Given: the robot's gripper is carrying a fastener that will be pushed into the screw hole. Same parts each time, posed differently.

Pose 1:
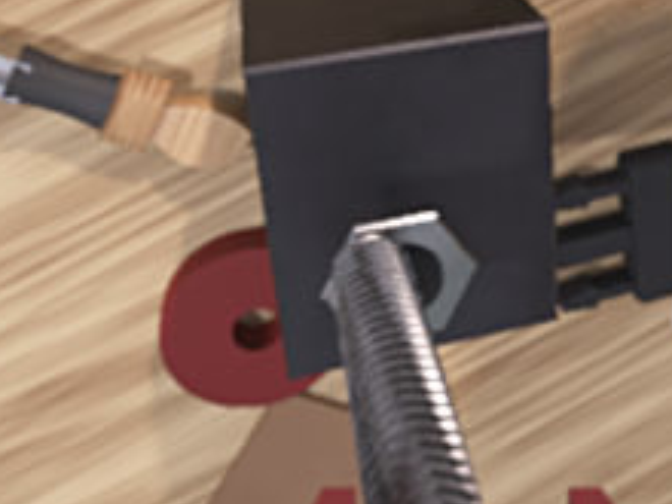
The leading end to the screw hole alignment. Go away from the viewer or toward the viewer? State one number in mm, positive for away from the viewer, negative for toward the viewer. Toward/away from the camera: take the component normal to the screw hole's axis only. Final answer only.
4.4
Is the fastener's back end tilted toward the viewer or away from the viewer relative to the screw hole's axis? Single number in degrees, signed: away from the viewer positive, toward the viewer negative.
-4
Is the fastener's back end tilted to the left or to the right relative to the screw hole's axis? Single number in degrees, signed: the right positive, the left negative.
-1
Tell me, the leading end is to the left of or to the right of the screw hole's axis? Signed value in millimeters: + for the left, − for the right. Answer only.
4.0

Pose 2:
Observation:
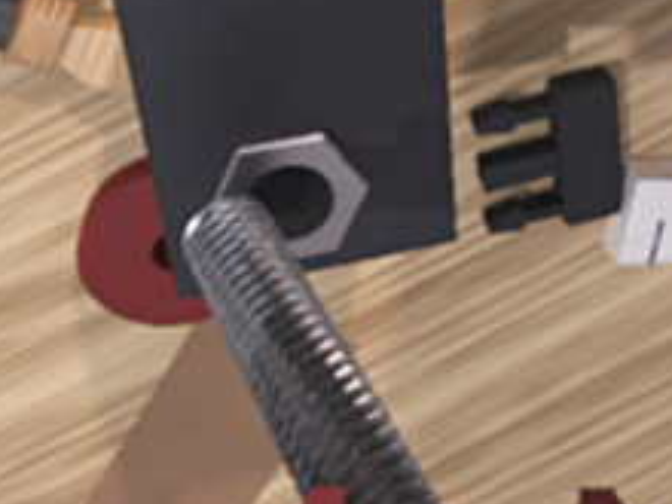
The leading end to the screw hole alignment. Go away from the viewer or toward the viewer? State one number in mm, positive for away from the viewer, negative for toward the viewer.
2.9
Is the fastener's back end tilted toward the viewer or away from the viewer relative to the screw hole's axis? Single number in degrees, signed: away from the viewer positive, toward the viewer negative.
8
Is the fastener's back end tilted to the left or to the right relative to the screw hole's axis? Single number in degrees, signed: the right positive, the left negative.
19
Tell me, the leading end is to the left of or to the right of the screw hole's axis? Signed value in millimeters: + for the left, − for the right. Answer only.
9.4

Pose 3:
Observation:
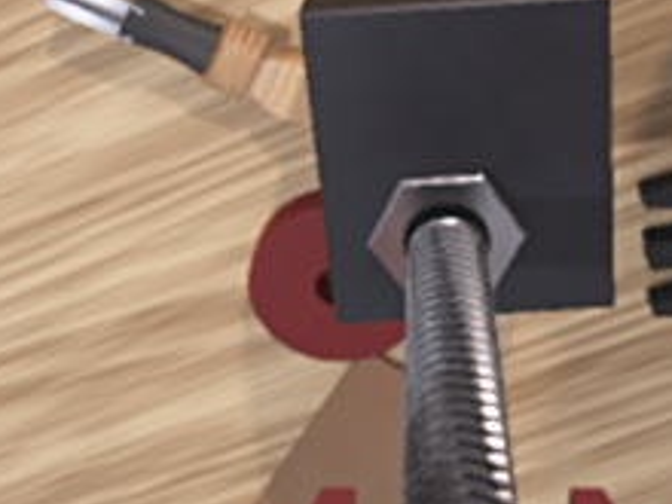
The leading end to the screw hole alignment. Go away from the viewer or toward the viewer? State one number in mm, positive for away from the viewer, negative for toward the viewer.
0.0
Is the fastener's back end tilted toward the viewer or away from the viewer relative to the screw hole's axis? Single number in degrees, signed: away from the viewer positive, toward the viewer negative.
0
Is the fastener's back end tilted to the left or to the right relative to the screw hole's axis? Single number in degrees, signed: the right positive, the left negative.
0
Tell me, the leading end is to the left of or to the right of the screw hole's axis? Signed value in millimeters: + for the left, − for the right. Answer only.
0.0

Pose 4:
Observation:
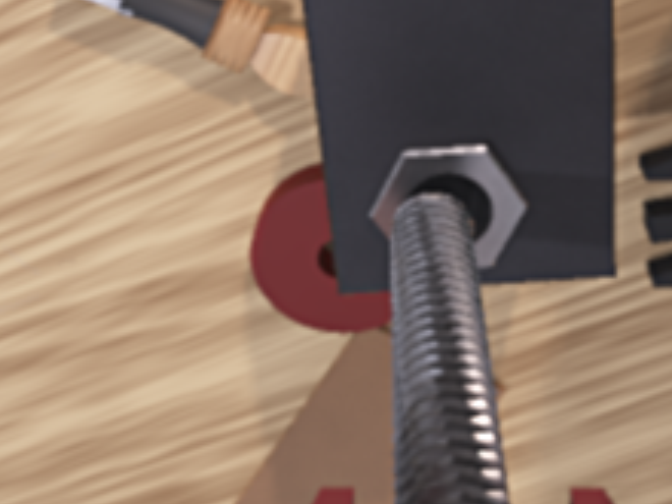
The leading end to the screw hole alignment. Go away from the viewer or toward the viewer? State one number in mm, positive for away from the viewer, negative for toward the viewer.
0.8
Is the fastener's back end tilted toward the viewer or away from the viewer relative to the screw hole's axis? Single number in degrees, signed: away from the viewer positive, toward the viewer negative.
5
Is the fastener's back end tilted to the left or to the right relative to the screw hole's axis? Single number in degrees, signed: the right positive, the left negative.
2
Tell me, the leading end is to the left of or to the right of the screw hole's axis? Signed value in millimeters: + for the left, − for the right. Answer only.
2.7

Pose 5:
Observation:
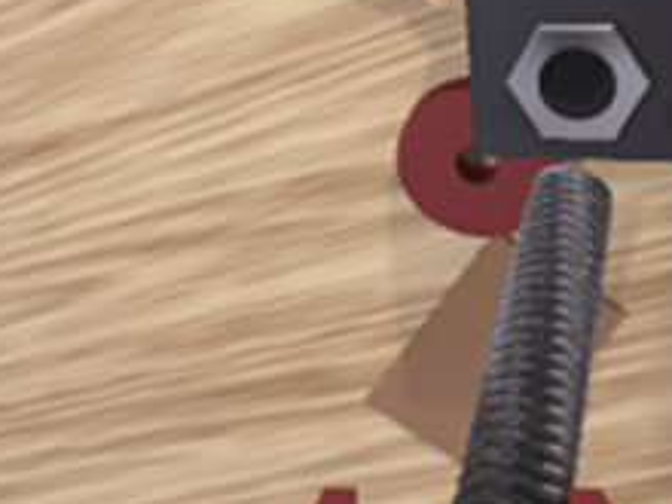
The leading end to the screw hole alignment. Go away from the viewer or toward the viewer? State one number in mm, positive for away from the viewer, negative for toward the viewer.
-4.4
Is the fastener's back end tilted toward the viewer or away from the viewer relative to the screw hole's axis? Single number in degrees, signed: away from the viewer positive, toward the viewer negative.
15
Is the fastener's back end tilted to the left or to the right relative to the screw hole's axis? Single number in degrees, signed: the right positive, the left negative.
-7
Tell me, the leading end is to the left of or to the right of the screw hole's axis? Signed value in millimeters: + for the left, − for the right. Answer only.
0.4

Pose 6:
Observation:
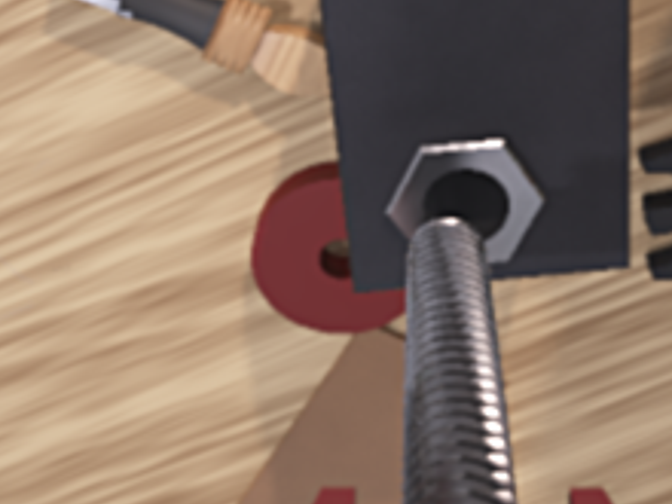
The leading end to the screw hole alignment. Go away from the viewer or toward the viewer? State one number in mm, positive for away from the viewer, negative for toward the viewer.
-4.4
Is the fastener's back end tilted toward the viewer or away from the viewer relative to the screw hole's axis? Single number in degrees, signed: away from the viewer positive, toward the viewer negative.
-2
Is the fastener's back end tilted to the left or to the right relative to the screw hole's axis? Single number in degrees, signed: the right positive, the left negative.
-2
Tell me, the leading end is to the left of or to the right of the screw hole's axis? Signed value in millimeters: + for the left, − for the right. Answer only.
3.6

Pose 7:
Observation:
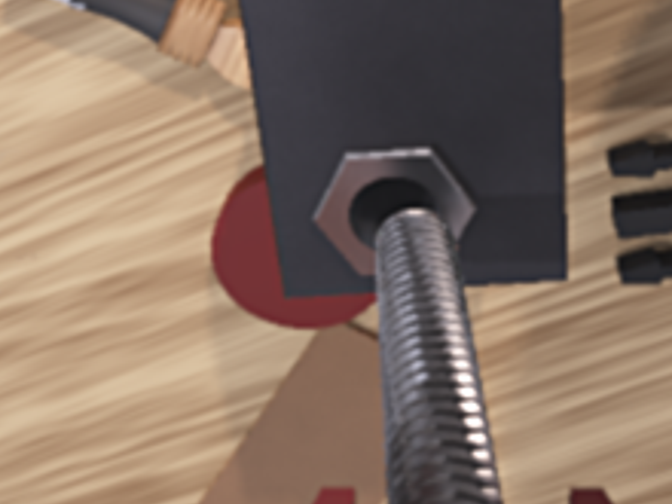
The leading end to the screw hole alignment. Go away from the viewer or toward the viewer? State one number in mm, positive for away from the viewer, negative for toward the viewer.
-3.8
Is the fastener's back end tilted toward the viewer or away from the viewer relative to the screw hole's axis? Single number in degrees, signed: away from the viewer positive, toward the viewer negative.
0
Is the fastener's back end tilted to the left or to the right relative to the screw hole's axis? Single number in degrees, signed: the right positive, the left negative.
5
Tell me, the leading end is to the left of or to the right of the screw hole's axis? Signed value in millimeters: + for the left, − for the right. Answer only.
-3.2
